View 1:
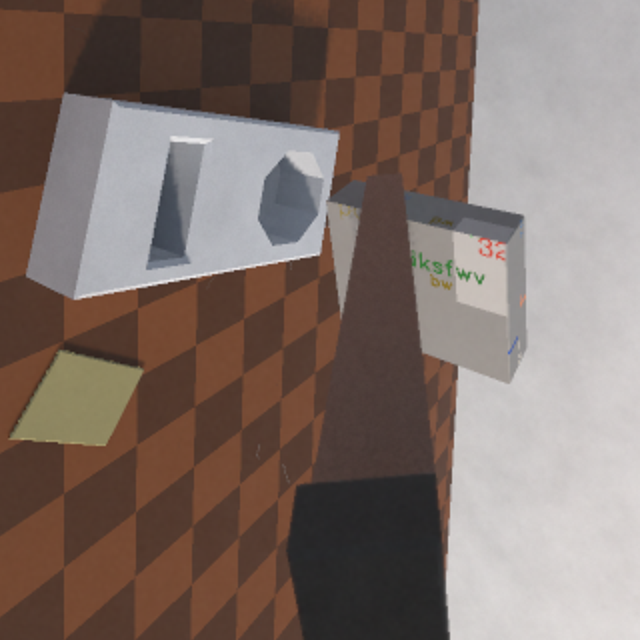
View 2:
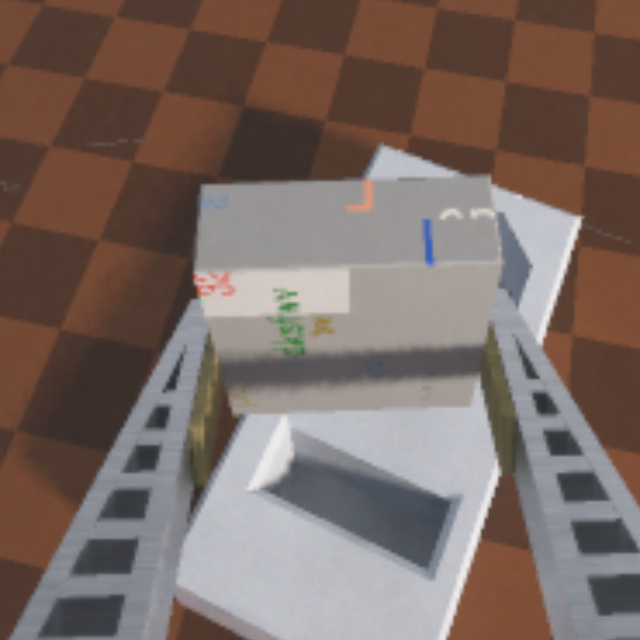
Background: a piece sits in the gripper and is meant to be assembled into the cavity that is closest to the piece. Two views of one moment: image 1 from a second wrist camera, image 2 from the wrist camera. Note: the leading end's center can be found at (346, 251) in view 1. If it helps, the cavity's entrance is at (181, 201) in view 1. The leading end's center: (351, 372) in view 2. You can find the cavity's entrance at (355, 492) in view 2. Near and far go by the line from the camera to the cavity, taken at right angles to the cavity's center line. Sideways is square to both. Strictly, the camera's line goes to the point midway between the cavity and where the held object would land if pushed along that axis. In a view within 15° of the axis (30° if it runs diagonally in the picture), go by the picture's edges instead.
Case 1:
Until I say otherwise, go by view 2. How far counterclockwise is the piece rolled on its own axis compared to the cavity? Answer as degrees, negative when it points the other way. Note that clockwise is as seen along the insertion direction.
26
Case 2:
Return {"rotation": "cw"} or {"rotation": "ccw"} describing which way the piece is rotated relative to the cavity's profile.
{"rotation": "ccw"}
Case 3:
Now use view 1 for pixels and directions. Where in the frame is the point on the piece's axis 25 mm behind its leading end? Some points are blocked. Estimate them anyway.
(423, 273)
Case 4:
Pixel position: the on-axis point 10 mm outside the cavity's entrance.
(200, 207)
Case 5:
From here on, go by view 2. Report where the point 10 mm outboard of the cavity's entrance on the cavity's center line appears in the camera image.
(354, 478)
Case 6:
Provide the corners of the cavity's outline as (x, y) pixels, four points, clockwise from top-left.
(288, 422), (452, 498), (428, 568), (258, 485)
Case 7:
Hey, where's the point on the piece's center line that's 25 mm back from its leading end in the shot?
(349, 307)
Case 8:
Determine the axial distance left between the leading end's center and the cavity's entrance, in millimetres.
73
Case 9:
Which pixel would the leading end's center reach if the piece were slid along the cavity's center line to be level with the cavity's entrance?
(354, 497)
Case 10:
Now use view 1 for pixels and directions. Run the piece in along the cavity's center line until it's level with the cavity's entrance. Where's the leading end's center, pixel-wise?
(178, 202)
